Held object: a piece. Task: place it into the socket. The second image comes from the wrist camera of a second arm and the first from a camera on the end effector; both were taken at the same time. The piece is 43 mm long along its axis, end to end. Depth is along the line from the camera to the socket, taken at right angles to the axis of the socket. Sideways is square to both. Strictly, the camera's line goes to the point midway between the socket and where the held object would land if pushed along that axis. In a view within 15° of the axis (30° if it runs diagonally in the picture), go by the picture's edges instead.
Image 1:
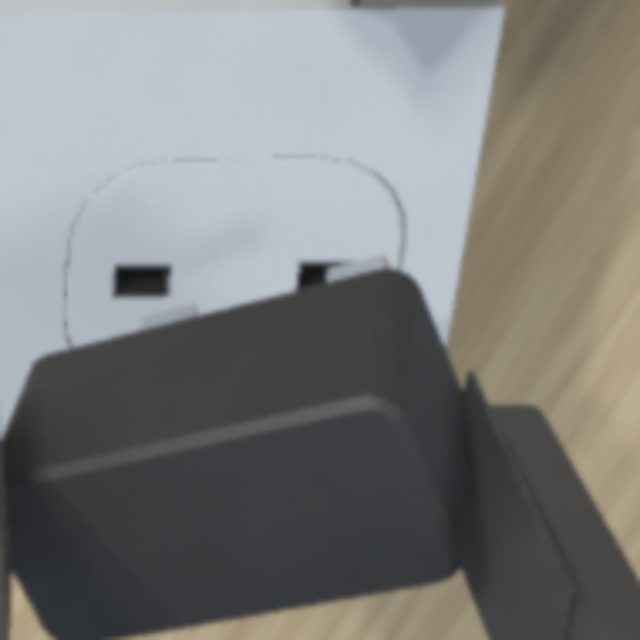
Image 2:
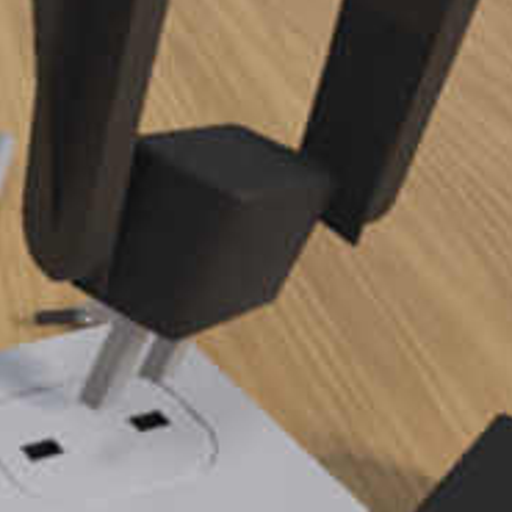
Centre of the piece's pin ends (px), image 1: (267, 298)
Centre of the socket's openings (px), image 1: (233, 279)
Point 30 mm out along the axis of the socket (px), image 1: (289, 423)
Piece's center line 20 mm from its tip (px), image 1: (243, 399)
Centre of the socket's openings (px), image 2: (96, 435)
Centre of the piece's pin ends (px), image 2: (125, 389)
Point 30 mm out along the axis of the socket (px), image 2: (120, 295)
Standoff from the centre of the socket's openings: 14.8 mm
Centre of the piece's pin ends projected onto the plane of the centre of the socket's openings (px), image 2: (113, 456)
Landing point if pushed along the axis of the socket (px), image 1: (241, 233)

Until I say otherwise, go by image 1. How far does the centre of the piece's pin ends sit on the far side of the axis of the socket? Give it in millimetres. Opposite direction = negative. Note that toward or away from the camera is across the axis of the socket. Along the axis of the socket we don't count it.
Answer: -5.6

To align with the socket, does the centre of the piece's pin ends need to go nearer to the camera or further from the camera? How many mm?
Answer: 5.6 mm further

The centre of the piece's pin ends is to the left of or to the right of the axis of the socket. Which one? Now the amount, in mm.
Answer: 2.8 mm right

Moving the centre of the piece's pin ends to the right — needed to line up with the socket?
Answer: No

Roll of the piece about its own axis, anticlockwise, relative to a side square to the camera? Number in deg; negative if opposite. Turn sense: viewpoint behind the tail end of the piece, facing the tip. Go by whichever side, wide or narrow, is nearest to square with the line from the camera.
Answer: 32

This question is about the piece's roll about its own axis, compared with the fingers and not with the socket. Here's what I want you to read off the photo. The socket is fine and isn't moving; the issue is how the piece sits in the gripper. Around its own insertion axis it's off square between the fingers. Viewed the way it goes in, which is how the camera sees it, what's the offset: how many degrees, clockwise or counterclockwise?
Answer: 27 degrees counterclockwise

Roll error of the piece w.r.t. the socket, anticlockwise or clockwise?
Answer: Anticlockwise

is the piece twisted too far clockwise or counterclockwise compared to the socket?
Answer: counterclockwise

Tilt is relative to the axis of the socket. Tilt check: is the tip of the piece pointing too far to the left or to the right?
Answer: right

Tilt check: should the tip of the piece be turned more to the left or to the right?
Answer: left
